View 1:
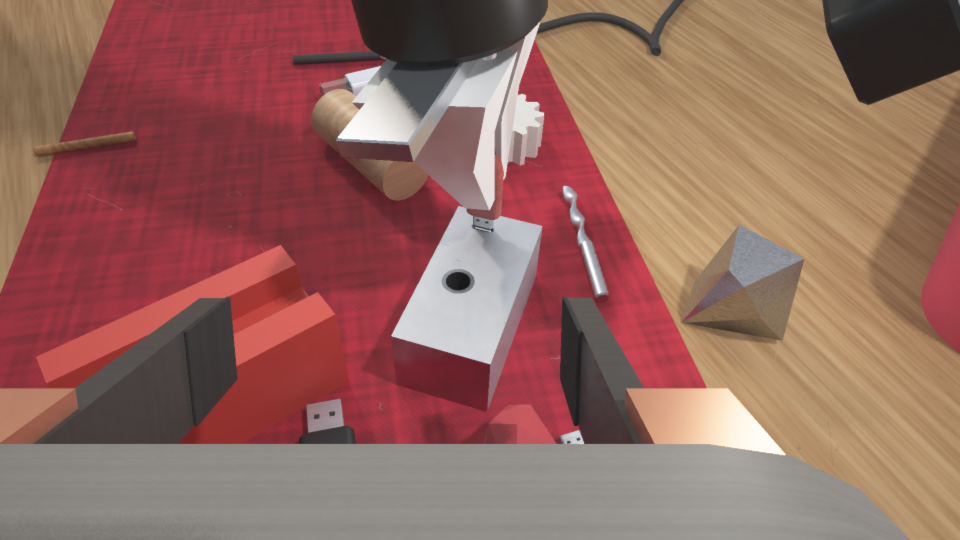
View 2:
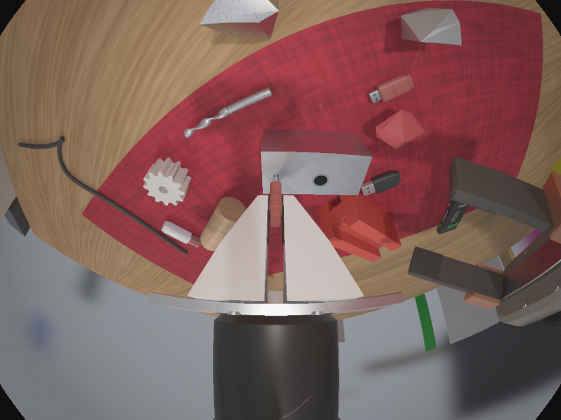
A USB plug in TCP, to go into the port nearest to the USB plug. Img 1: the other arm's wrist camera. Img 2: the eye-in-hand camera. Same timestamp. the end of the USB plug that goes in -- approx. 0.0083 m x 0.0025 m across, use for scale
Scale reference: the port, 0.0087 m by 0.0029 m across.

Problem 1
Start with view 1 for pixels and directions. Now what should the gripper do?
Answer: It's lined up and straight, so guide it straight in.
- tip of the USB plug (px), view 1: (483, 225)
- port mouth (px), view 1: (483, 227)
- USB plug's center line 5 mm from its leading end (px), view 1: (483, 216)
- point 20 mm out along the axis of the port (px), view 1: (484, 189)
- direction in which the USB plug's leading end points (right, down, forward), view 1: [-0.02, 0.69, 0.73]
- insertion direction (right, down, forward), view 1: [-0.02, 0.69, 0.73]
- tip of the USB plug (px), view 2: (275, 181)
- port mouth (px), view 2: (275, 179)
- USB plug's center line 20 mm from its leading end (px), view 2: (275, 203)
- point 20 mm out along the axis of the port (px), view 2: (275, 202)
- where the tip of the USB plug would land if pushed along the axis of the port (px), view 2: (275, 179)
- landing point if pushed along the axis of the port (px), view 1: (483, 227)
